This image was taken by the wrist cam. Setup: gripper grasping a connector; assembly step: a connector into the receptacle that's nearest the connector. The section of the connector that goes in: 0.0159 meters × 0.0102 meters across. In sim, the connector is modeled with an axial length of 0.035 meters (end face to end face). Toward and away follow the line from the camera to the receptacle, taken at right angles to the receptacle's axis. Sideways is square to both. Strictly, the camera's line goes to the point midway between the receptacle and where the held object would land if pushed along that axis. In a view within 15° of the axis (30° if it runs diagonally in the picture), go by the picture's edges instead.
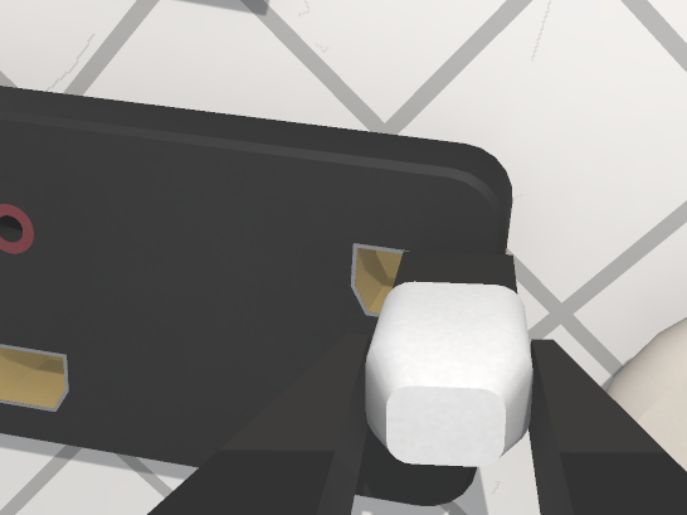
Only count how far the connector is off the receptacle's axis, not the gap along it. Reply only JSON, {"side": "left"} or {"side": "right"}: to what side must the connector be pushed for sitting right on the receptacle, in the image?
{"side": "left"}
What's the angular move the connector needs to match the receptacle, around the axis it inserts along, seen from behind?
4 degrees clockwise
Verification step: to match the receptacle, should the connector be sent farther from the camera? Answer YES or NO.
YES
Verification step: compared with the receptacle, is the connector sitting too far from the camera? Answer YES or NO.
NO
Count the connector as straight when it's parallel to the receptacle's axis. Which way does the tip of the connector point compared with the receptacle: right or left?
Left
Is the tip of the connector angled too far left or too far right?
Too far left
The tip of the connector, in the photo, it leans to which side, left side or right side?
left
